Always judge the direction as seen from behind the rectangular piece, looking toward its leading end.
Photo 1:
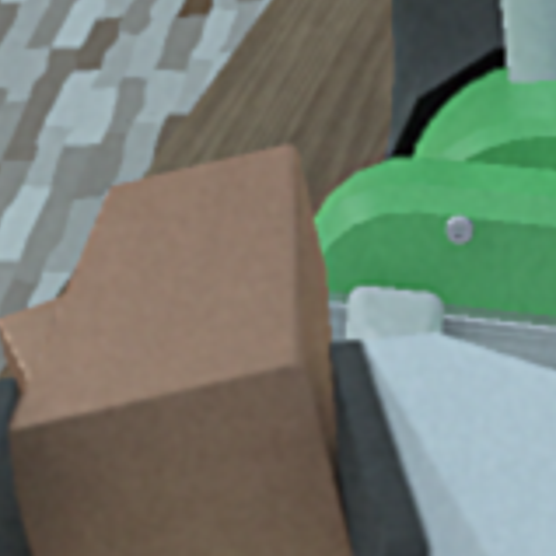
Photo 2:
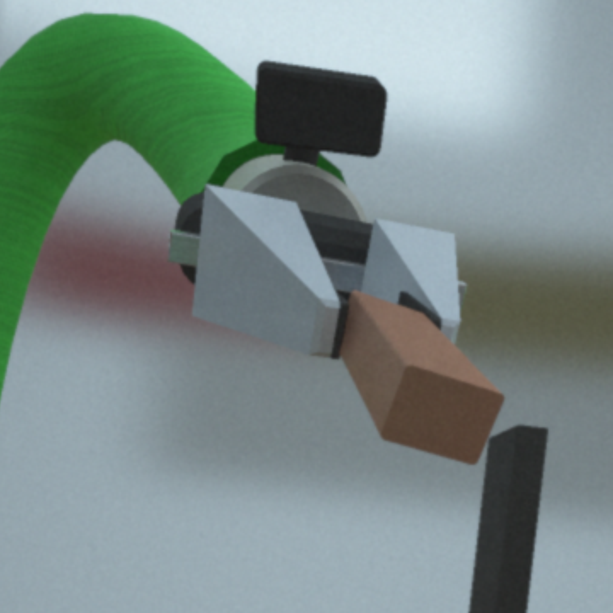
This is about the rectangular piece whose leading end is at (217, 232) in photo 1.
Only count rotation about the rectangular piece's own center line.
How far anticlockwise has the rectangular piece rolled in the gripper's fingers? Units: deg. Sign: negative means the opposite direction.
+8
